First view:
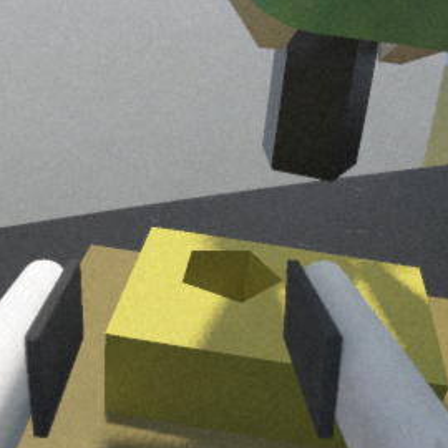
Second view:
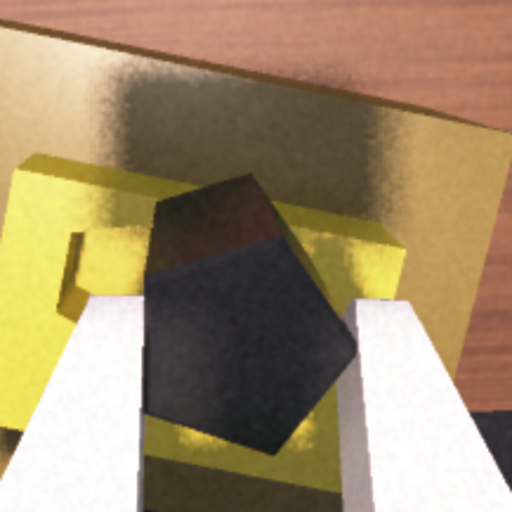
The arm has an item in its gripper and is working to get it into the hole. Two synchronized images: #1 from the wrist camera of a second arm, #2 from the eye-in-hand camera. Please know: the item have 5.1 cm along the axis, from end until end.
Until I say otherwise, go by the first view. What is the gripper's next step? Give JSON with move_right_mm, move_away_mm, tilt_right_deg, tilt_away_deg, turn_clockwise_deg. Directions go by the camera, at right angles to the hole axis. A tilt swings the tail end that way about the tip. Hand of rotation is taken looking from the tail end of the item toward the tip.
{"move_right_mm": -17.7, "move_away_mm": -20.0, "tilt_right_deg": 0, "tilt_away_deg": 0, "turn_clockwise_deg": 11}
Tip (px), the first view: (307, 162)
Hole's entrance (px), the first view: (229, 272)
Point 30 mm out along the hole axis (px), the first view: (242, 179)
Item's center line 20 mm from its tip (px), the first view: (317, 98)
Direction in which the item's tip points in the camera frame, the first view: [-0.07, 0.85, 0.52]
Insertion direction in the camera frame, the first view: [-0.07, 0.85, 0.52]
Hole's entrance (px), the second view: (119, 284)
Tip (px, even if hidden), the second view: (222, 250)
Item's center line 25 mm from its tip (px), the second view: (230, 289)
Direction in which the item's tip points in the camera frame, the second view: [0.00, -0.13, 0.99]
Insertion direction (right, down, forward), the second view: [0.00, -0.13, 0.99]
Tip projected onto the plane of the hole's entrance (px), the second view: (216, 216)
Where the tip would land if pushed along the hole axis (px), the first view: (291, 249)
